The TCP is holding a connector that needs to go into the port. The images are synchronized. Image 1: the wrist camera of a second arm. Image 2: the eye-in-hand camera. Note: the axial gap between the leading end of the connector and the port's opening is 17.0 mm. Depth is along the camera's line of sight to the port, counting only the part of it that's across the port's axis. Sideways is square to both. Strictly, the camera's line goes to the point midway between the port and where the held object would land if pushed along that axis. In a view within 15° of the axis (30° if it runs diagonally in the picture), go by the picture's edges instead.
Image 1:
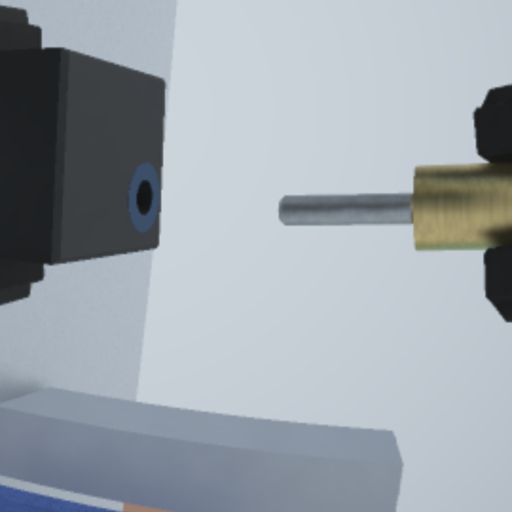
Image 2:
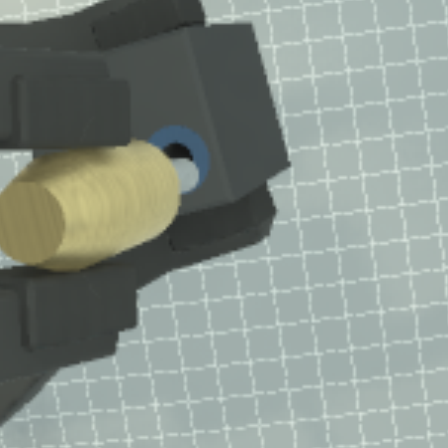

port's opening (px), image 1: x=144, y=197
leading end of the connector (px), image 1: x=281, y=210
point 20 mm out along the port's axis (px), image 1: x=290, y=204
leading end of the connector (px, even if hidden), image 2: x=184, y=174
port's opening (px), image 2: x=176, y=160
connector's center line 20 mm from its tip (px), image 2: x=124, y=192
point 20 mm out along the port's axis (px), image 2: x=124, y=182
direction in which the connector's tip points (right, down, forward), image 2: [0.27, -0.07, 0.96]
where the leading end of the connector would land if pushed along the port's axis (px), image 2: x=223, y=156
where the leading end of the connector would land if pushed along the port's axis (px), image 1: x=164, y=204
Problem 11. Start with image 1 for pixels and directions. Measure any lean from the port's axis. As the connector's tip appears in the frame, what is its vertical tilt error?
Tip tilted down
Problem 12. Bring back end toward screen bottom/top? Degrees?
Toward screen bottom, 2.8°
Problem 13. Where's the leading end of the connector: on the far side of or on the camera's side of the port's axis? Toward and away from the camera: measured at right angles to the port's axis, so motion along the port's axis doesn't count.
far side
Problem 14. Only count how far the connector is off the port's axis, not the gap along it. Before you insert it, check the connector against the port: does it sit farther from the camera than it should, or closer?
Farther
